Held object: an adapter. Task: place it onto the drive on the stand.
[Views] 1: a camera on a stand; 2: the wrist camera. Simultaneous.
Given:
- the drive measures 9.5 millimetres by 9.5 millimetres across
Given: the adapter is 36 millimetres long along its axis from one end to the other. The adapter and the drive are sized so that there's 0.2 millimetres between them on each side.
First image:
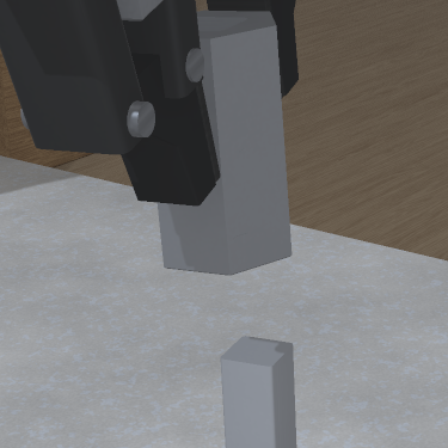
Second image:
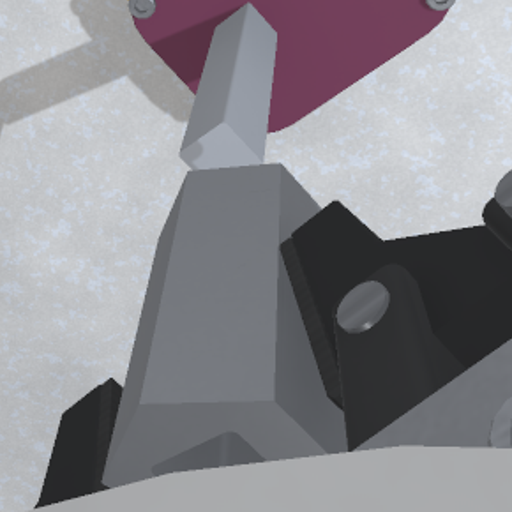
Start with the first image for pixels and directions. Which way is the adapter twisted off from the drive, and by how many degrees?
Clockwise, 1.6°
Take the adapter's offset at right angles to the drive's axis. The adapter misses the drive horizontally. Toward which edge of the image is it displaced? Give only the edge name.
left
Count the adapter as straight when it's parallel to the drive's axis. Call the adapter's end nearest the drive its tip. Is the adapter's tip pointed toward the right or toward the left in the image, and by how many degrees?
Toward the right, 1.7°
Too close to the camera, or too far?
Too close.
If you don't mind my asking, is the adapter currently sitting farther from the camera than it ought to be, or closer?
closer
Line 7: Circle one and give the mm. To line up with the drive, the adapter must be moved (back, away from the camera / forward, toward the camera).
Back, away from the camera, 3.7 mm
